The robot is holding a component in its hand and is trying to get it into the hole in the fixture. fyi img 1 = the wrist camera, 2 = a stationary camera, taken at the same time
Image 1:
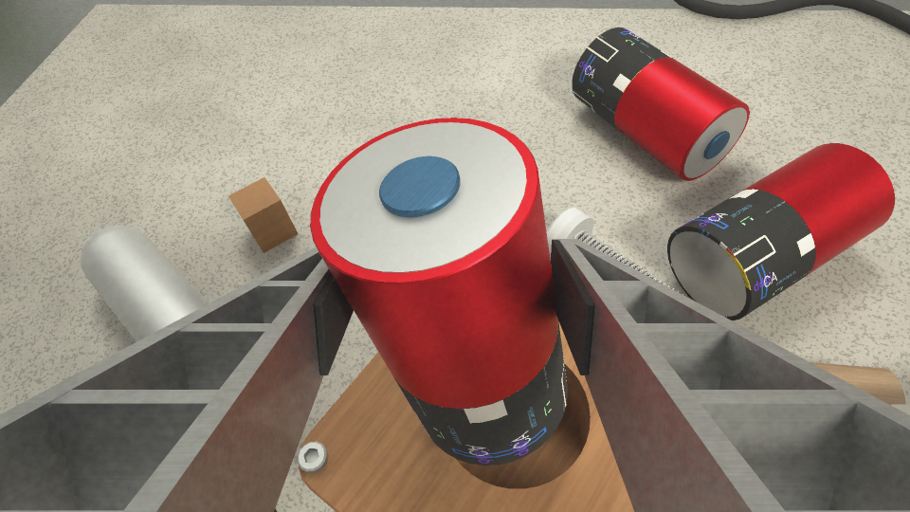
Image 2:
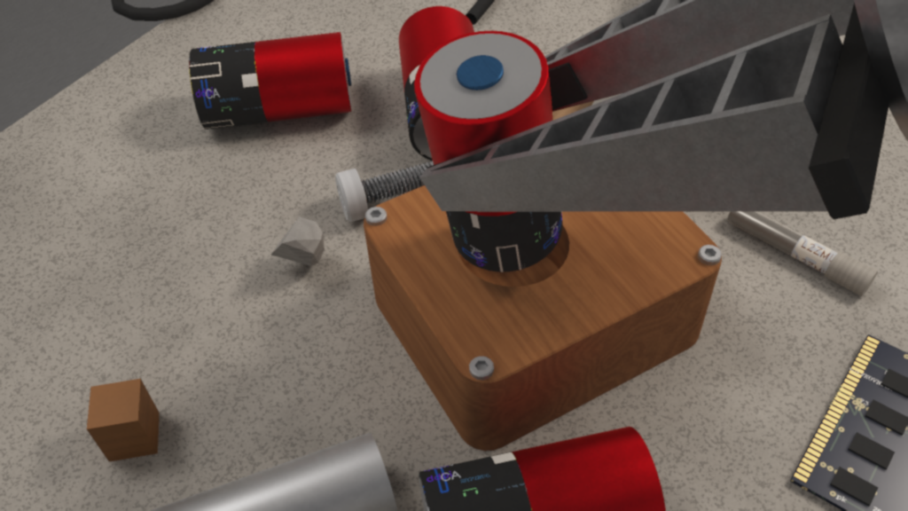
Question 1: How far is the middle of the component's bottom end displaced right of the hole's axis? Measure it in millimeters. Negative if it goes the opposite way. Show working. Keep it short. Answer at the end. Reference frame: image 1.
Tip at (491, 391), hole at (514, 411)
Gap along the axis ≈ 11.9 mm
Pushed straight in, it lands at (493, 411)
Its miss has a component of 20.7 px left
Scale that way ≈ 4.26 px/mm
Offset = 20.7 / 4.26 = 4.9 mm
Answer: -4.9

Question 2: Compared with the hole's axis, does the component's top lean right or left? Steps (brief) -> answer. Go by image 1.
Tip at (491, 391)
50 mm back along its center line: (438, 240)
If it were straight, that would be at (475, 258)
The difference has a component of 36.9 px left
At about 6.58 px/mm, that's 36.9 / 6.58 = 5.6 mm
Its top leans asin(5.6 / 50) = 6° that way, so its tip points right
Answer: Left

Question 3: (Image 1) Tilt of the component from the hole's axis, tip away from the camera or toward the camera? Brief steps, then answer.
Tip at (491, 391)
50 mm back along its center line: (438, 240)
If it were straight, that would be at (475, 258)
The difference has a component of 22.3 px away from the camera
At about 5.28 px/mm, that's 22.3 / 5.28 = 4.2 mm
Its top leans asin(4.2 / 50) = 5° that way, so its tip points toward the camera
Answer: Toward

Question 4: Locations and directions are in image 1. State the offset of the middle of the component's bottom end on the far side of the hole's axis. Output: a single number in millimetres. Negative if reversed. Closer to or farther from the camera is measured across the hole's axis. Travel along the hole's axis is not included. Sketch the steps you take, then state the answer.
Image 1: tip at (491, 391), hole at (514, 411)
Image 2: tip at (507, 227), hole at (513, 242)
Let g be the gap along the axis, d the offset away from image 1's camera, and s the offset to the right in image 1
s ≈ -4.8 mm
In image 1 it looks 4.3 mm out along the axis: 0.36 g + 0.93 d + 0.05 s = 4.3
In image 2 it looks 4.5 mm out along the axis: 0.66 g + 0.25 d + 0.71 s = 4.5
Solving: g = 11.9 mm, d = 0.3 mm
Answer: 0.3

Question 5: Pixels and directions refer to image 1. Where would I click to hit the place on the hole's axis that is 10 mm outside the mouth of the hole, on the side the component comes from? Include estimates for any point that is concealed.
(513, 394)

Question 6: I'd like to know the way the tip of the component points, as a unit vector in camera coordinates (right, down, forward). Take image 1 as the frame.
[0.21, 0.64, 0.74]

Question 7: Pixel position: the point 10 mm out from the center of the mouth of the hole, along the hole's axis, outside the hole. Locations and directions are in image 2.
(513, 220)

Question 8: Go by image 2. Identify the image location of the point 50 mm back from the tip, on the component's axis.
(485, 106)

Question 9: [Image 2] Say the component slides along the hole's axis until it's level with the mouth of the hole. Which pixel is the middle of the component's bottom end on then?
(506, 253)

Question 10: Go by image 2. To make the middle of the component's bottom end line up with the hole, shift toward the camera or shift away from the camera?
Away

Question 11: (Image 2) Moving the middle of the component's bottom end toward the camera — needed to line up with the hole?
No

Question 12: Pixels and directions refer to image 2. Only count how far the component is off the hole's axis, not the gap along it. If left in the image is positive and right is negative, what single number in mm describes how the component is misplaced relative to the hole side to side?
+2.0 mm
